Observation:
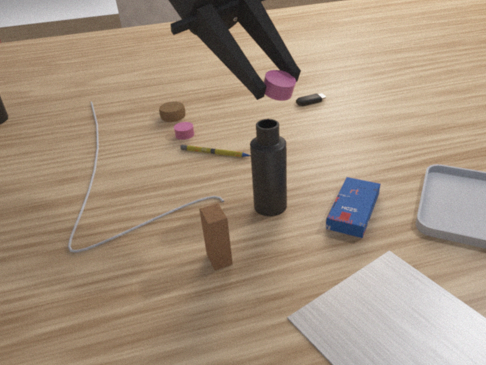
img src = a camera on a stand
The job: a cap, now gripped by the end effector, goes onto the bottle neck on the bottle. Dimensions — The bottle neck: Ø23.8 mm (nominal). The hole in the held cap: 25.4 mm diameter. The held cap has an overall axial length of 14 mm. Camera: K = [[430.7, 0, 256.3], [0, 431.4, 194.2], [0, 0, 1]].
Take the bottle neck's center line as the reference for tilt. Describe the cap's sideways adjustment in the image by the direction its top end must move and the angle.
Left, 15°

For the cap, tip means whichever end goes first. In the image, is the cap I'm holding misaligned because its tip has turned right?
No

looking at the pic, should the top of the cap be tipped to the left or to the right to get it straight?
left

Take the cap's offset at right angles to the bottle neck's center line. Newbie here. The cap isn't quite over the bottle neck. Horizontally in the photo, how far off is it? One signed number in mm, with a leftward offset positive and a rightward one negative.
-9.9 mm

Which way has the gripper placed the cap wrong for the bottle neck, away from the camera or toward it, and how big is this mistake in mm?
Toward the camera, 16.3 mm.

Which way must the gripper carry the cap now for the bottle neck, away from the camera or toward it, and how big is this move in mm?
Away from the camera, 16.3 mm.

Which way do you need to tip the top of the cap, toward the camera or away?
away
